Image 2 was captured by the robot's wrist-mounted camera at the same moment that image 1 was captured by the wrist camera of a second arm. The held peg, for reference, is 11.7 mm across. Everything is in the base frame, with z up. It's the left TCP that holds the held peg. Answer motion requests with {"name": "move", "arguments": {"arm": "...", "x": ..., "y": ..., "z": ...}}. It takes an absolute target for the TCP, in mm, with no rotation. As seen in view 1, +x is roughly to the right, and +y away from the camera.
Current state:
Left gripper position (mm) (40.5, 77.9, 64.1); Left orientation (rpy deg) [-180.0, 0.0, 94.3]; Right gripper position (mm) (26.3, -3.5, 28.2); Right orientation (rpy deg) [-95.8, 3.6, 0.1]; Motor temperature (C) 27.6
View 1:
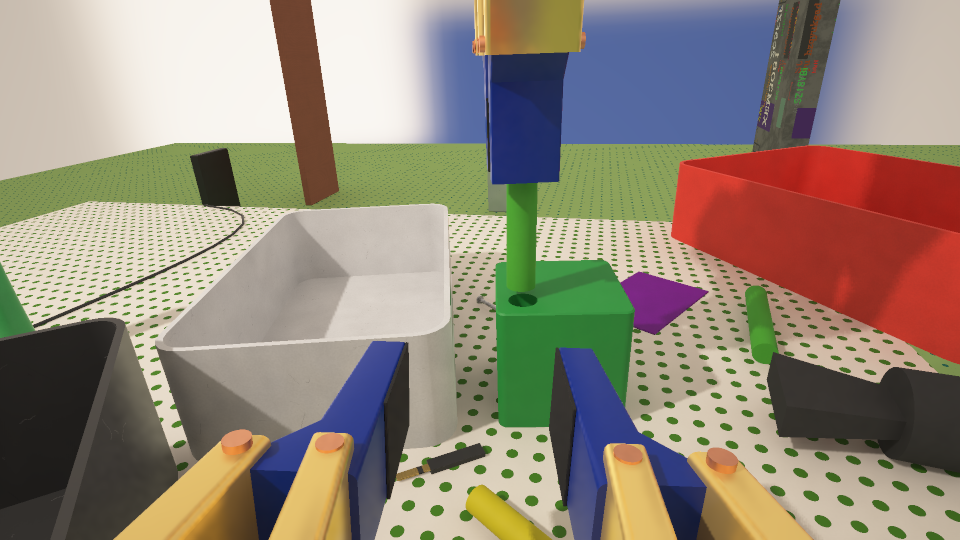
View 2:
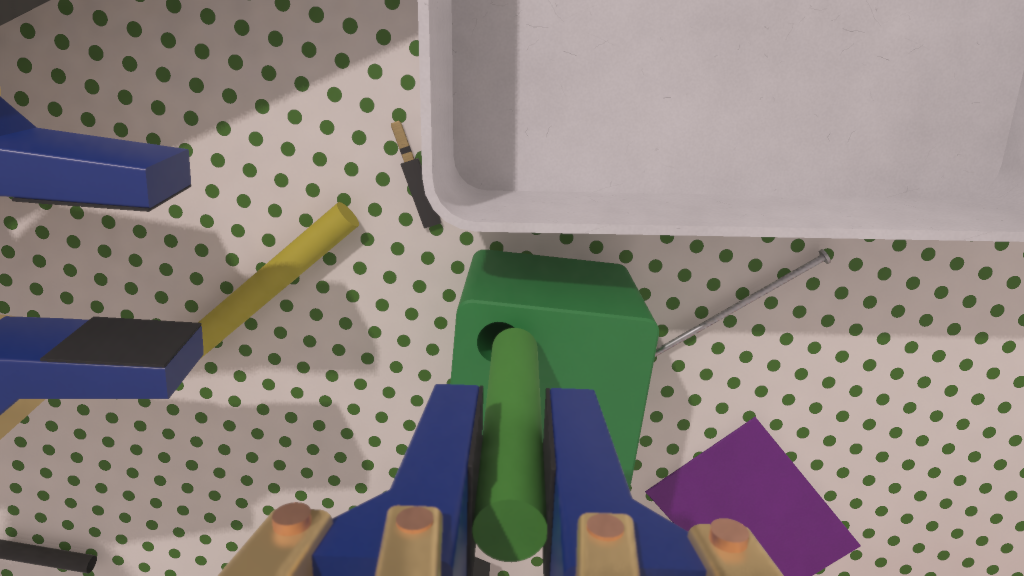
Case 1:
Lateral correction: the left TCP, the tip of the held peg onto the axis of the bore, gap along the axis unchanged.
{"name": "move", "arguments": {"arm": "left", "x": 41.1, "y": 73.7, "z": 64.1}}

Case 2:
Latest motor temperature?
27.6 C

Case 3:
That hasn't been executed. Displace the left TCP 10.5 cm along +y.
{"name": "move", "arguments": {"arm": "left", "x": 40.5, "y": 182.9, "z": 64.1}}
